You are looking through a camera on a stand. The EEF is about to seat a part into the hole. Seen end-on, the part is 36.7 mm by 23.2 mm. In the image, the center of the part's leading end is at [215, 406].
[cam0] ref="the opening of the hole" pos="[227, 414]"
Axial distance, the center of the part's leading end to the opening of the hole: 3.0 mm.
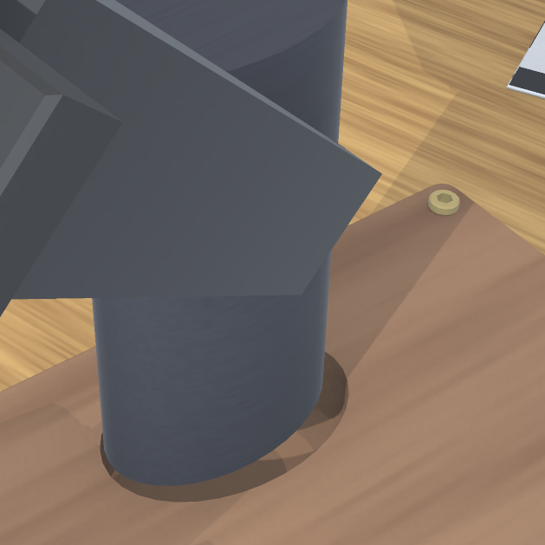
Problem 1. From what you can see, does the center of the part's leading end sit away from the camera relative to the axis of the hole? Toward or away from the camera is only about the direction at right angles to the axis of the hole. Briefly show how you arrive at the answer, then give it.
Lower end at [215, 406], hole at [227, 414]
Gap along the axis ≈ 3.0 mm
Pushed straight in, it lands at [215, 420]
Its miss has a component of 6.3 px toward the camera
Scale that way ≈ 5.21 px/mm
Offset = 6.3 / 5.21 = 1.2 mm
Final answer: No

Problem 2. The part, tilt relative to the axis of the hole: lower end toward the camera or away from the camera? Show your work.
If it were straight, the part would be seen about 42° from end-on
It's seen about 44° from end-on
Its tail end leans 44 - 42 = 2° away from the camera, so its lower end points toward the camera
Final answer: Toward

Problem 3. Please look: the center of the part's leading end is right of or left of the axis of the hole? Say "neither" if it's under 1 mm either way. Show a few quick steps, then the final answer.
Lower end at [215, 406], hole at [227, 414]
Gap along the axis ≈ 3.0 mm
Pushed straight in, it lands at [215, 420]
Its miss has a component of 11.4 px left
Scale that way ≈ 6.88 px/mm
Offset = 11.4 / 6.88 = 1.7 mm
Final answer: Left

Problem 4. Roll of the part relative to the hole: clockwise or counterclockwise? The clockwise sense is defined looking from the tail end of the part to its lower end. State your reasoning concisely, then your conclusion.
Across its lower end, its midline runs from [117, 469] to [306, 348]
Matched to the hole, that would run from [109, 461] to [314, 355]
So it's rolled about 6° counterclockwise
Final answer: Counterclockwise

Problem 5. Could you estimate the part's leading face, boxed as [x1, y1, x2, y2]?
[103, 335, 322, 485]

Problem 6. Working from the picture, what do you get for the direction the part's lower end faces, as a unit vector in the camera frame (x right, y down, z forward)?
[0.02, 0.78, 0.63]

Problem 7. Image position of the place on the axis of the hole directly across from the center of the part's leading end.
[227, 400]

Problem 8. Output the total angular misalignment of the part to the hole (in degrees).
3°
